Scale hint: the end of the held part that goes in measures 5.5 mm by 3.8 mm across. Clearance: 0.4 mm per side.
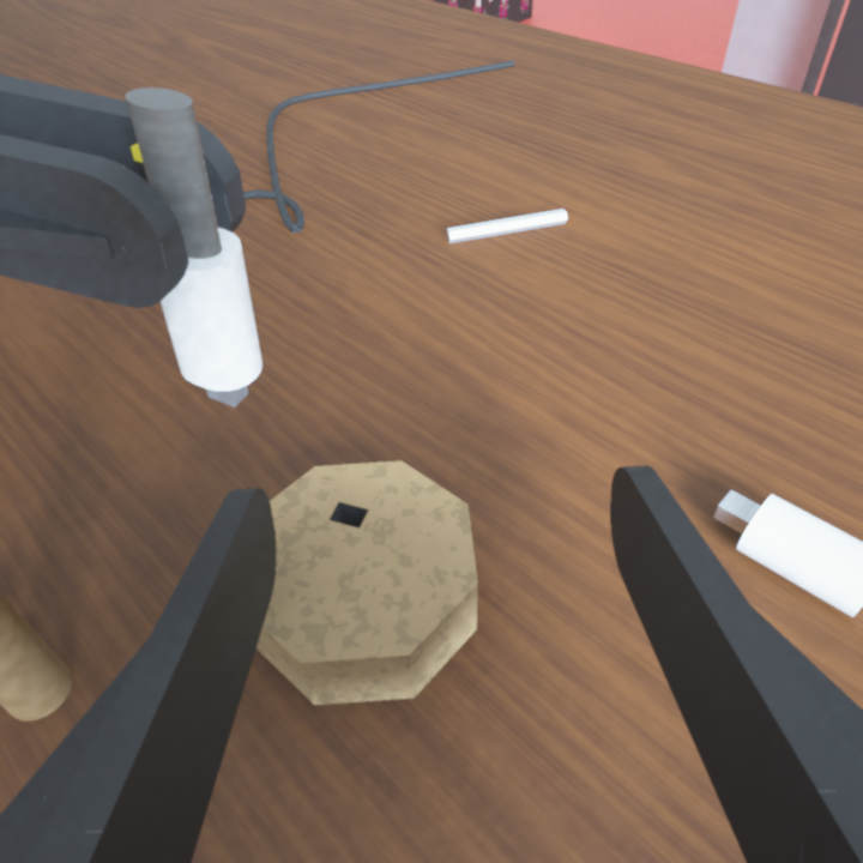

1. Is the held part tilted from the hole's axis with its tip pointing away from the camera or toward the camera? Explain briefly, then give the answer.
If it were straight, the held part would be seen about 50° from end-on
It's seen about 48° from end-on
Its tail end leans 50 - 48 = 2° toward the camera, so its tip points away from the camera
So: away
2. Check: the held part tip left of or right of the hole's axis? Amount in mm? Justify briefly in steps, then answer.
Tip at (228, 395), hole at (349, 514)
Gap along the axis ≈ 23.2 mm
Pushed straight in, it lands at (257, 483)
Its miss has a component of 81.3 px left
Scale that way ≈ 5.36 px/mm
Offset = 81.3 / 5.36 = 15.2 mm
So: left, 15.2 mm
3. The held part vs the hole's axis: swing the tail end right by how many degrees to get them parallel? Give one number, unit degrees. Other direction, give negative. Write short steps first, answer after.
Tip at (228, 395)
30 mm back along its center line: (192, 240)
If it were straight, that would be at (178, 238)
The difference has a component of 13.4 px right
At about 7.38 px/mm, that's 13.4 / 7.38 = 1.8 mm
Its tail end leans asin(1.8 / 30) = 3° that way, so its tip points left
So: -3
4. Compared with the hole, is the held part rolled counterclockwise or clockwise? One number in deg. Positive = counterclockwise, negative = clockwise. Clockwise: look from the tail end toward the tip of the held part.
-6
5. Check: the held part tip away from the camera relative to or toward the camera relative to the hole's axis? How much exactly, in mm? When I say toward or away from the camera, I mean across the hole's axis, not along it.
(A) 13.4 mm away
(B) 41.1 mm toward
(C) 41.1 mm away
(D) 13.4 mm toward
A
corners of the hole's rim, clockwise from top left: (338, 501), (369, 509), (359, 528), (328, 520)
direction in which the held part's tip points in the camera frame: [-0.04, 0.69, 0.72]
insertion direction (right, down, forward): [0.03, 0.70, 0.71]
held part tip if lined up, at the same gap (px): (332, 426)
